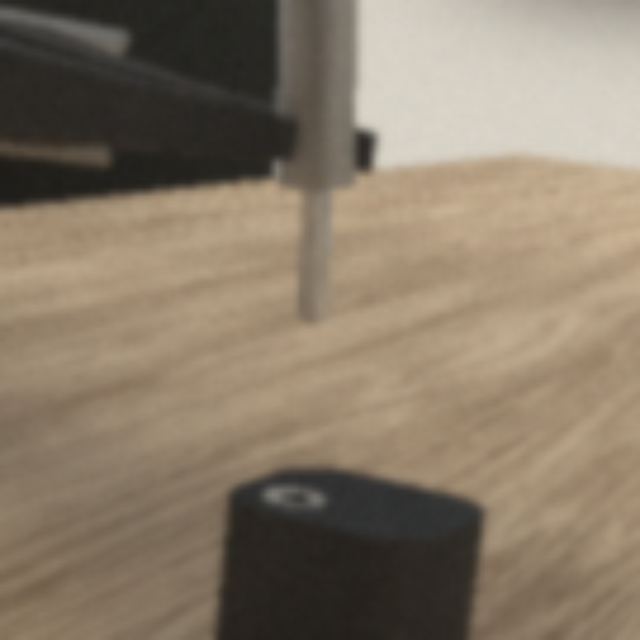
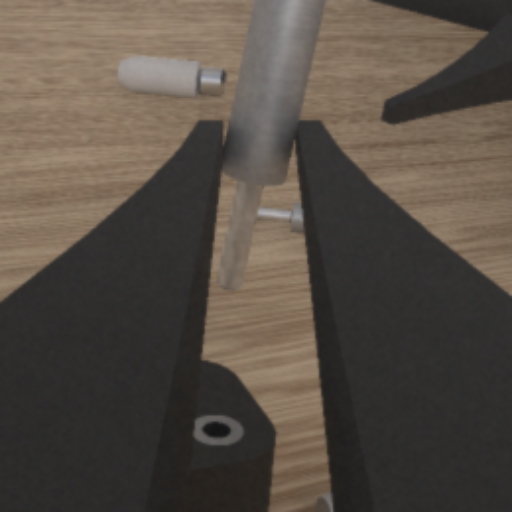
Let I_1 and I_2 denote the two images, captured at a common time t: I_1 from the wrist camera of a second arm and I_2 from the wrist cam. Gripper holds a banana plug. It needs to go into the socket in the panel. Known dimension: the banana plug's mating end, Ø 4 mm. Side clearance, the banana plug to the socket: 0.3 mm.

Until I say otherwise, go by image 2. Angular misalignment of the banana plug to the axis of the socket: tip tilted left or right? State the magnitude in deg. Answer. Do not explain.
7° left
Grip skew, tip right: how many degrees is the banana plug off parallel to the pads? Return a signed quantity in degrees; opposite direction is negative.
-12
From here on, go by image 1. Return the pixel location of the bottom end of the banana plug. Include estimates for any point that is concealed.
(314, 321)
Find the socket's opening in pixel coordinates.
(295, 497)
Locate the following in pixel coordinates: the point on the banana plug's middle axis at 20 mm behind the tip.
(316, 168)
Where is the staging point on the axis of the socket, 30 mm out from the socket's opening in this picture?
(318, 276)
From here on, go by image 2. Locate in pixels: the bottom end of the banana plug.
(228, 286)
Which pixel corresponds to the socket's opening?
(216, 430)
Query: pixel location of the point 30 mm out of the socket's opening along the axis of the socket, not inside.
(231, 249)
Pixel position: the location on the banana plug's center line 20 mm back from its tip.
(255, 160)
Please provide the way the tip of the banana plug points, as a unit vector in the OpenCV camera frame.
[-0.20, 0.95, 0.22]
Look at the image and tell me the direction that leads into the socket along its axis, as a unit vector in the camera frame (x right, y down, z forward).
[-0.08, 0.97, 0.23]
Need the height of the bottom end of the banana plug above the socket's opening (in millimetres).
24.1
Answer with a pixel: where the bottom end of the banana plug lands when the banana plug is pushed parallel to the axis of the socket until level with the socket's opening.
(216, 430)
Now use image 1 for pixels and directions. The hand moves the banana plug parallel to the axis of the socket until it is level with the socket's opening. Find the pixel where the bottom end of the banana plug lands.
(295, 497)
